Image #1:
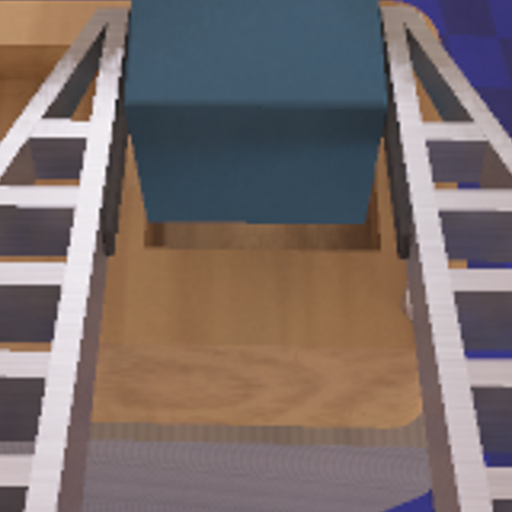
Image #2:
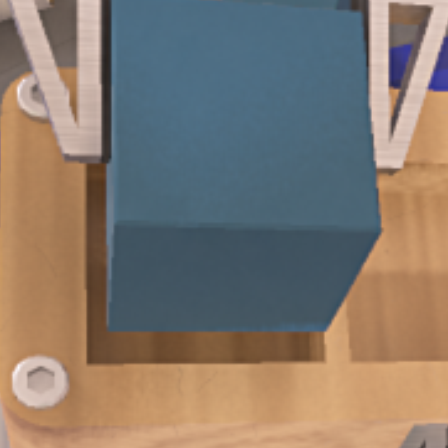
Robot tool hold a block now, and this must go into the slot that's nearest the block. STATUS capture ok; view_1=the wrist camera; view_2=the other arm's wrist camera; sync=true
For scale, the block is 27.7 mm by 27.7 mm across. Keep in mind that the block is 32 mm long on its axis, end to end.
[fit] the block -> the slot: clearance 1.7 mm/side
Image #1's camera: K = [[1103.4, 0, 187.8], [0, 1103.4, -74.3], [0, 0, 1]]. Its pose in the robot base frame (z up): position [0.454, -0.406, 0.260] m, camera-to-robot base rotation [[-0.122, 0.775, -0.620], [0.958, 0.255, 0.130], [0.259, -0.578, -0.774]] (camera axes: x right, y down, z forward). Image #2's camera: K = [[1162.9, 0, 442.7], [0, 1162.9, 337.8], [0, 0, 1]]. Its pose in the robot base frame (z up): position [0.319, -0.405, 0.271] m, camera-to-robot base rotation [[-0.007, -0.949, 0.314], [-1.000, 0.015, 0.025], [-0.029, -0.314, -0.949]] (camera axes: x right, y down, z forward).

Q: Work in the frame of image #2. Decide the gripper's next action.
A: It's lined up and straight, so guide it straight in.
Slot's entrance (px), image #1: (260, 141)
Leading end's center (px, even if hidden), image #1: (254, 126)
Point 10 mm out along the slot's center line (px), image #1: (260, 107)
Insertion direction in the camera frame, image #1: [0.05, 0.61, 0.79]
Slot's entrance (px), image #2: (205, 254)
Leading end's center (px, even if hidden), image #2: (215, 234)
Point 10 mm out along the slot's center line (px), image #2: (212, 224)
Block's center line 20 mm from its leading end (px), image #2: (233, 163)
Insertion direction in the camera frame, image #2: [-0.28, 0.33, 0.90]
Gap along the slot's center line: 0.0057 m
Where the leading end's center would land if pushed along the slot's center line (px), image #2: (211, 251)
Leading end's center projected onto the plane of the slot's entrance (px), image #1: (254, 145)
